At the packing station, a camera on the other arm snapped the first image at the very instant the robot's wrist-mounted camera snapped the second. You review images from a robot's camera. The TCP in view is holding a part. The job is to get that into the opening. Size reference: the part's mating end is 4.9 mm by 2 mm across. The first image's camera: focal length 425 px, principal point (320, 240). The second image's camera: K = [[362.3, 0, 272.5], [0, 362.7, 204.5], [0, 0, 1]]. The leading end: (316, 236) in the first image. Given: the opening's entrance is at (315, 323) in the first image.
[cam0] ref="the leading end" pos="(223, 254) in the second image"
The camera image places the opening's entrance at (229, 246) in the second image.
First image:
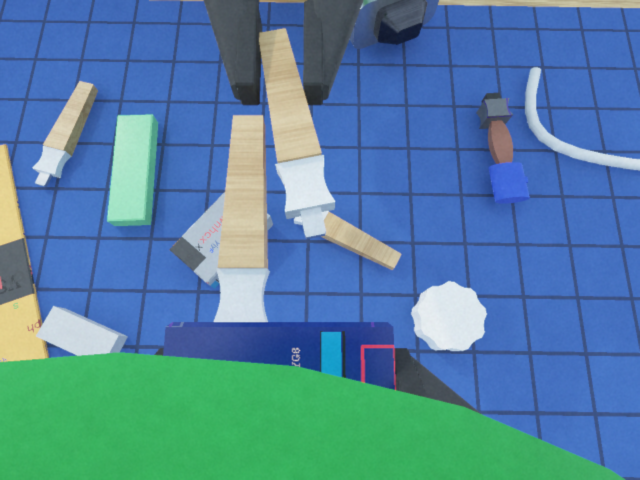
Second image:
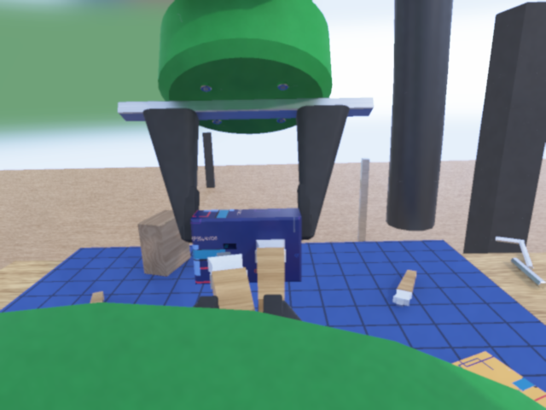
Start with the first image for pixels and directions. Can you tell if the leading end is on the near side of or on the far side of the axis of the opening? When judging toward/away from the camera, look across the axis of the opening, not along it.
Near side

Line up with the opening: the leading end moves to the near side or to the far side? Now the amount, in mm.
Far side, 4 mm

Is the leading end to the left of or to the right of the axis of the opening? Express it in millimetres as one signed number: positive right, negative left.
0

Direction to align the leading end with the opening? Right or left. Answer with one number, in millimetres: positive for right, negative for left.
0

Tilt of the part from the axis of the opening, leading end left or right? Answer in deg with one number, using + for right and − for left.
11.8

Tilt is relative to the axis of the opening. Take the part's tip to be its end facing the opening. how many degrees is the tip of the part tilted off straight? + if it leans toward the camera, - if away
+4.5°

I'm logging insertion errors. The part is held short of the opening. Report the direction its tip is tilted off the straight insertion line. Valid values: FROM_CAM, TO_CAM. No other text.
TO_CAM

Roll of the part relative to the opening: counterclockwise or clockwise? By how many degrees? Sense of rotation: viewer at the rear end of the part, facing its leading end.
0.0 degrees
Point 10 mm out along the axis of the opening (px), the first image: (315, 280)
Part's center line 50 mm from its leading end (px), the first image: (277, 60)
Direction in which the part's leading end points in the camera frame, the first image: [0.21, 0.93, -0.29]
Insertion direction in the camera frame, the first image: [0.00, 0.98, -0.22]
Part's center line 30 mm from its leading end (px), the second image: (233, 298)
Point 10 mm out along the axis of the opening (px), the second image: (227, 255)
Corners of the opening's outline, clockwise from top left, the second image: (223, 243), (236, 243), (236, 249), (223, 249)
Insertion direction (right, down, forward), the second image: [-0.01, -0.23, 0.97]
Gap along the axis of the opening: 20 mm
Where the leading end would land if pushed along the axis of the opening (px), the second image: (229, 237)
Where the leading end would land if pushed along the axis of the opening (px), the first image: (315, 322)
